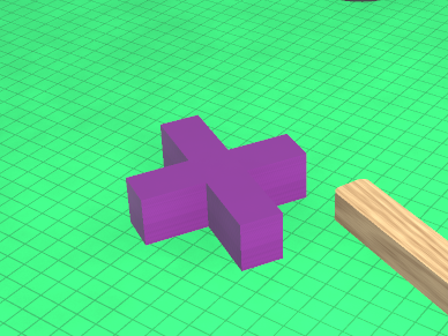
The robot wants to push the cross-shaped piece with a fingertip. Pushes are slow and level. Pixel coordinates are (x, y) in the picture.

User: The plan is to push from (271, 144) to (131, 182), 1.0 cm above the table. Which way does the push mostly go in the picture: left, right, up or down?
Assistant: left

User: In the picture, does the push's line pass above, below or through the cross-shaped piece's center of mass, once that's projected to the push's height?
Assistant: Above it

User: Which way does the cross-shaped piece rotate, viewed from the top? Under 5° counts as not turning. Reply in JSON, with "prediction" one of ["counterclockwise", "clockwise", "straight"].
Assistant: {"prediction": "counterclockwise"}
